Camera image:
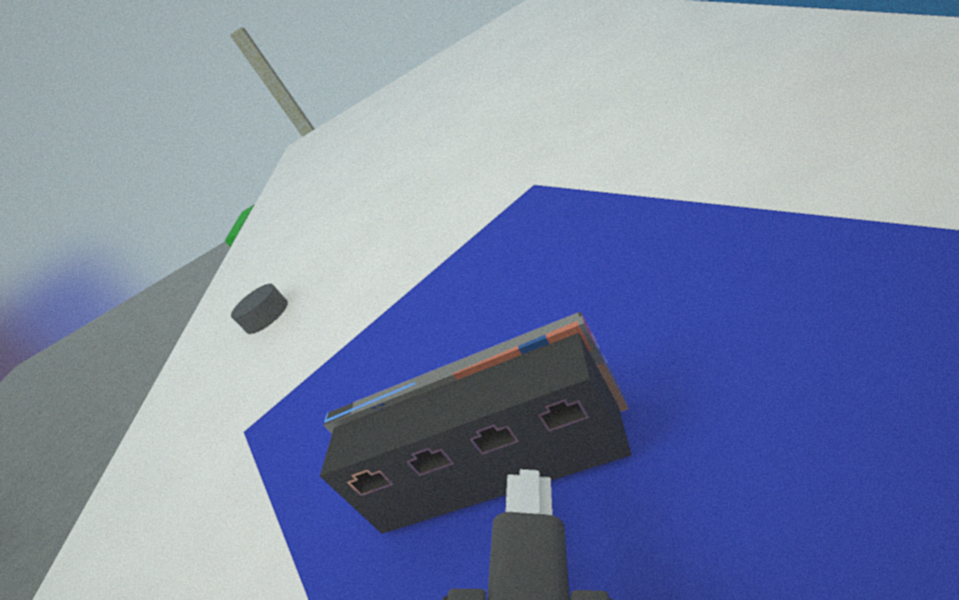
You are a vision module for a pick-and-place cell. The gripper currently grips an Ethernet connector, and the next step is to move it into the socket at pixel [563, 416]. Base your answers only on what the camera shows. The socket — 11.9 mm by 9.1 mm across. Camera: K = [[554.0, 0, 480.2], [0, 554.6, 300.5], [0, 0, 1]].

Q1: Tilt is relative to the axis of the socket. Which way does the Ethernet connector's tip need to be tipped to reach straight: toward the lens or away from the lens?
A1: Toward the lens, by 9°.
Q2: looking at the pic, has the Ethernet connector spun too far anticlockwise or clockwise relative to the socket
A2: clockwise
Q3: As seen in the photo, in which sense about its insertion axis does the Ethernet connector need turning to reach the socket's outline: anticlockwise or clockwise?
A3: anticlockwise
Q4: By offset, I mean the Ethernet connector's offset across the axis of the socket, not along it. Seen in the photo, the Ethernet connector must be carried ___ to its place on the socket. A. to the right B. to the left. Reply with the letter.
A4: A
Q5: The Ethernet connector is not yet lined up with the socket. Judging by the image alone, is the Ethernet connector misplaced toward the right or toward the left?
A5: Toward the left
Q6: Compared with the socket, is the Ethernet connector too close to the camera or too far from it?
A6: Too far
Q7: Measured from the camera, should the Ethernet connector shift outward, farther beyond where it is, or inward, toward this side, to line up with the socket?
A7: Inward
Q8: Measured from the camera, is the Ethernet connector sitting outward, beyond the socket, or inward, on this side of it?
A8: Outward
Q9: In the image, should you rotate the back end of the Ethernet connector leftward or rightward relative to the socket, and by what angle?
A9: Rightward, 3°
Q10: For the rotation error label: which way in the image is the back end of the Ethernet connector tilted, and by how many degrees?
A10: Left, 3°
